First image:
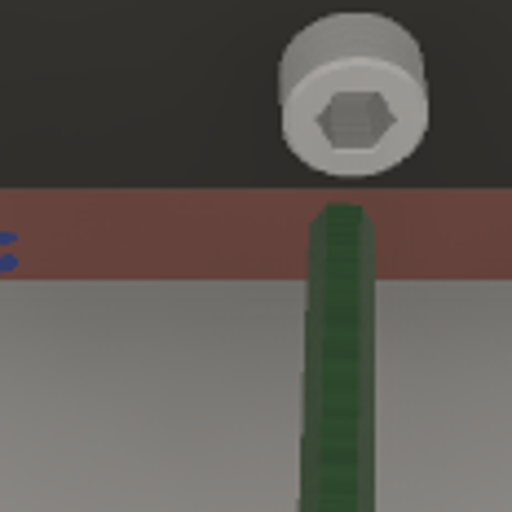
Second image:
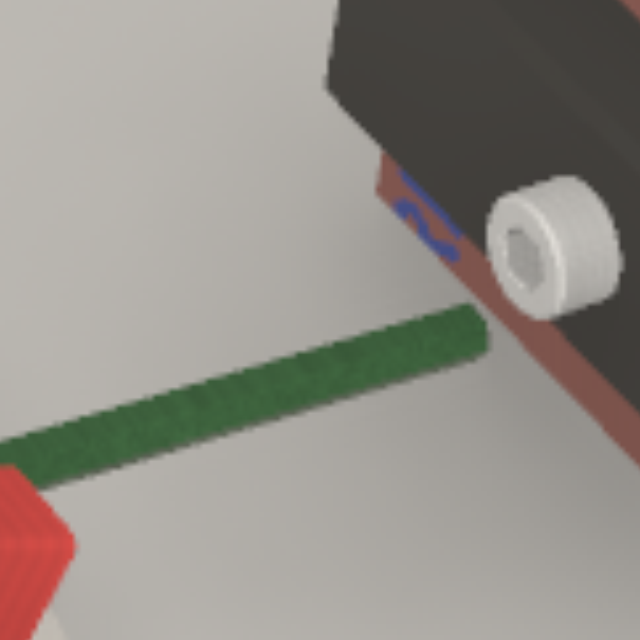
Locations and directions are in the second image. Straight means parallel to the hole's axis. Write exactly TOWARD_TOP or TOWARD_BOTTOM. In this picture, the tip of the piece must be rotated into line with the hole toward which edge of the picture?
TOWARD_TOP
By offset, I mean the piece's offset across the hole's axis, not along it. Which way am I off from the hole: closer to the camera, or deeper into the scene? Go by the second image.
Deeper into the scene.
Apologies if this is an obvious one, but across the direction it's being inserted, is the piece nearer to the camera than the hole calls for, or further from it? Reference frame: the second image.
further
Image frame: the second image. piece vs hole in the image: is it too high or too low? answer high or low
low
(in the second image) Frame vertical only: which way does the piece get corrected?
Toward the top
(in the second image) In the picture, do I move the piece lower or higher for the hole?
Move it higher in the picture.
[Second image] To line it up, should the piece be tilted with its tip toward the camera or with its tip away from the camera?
Tilt it 2° with its tip away from the camera.
